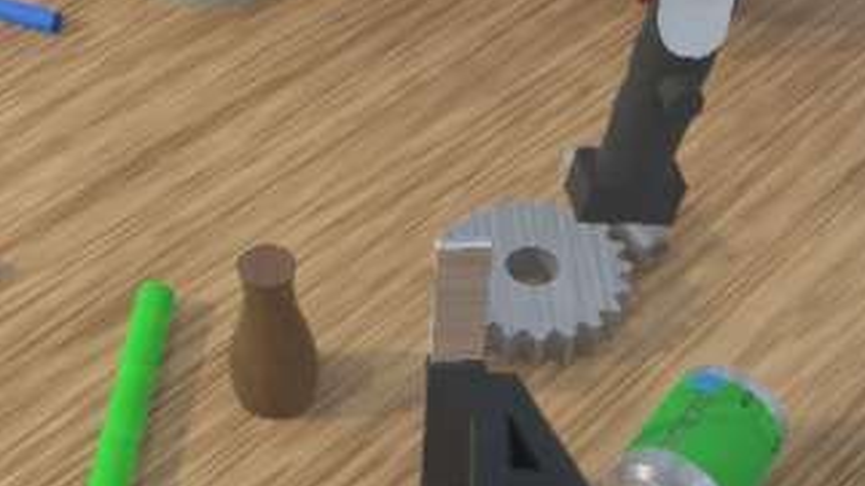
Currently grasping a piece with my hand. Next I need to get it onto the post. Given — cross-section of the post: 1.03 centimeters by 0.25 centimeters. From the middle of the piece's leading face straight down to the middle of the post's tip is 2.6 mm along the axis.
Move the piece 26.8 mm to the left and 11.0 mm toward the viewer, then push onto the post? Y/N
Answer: No. Swing the piece's back end 9 deg to the left and 4 deg toward the viewer, pivoting on its lower end. Twist it 4 deg clockwise, as seen from its back end. Then make that move, and slide it straight on.
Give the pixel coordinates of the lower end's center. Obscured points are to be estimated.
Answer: (617, 205)
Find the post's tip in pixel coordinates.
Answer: (464, 240)
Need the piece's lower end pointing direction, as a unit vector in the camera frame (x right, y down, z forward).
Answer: [-0.19, 0.64, 0.74]
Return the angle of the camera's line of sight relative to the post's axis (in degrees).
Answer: 46 deg
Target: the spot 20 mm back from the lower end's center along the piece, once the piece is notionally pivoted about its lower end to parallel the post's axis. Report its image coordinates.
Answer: (633, 119)
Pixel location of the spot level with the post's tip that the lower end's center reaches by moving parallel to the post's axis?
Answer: (615, 215)
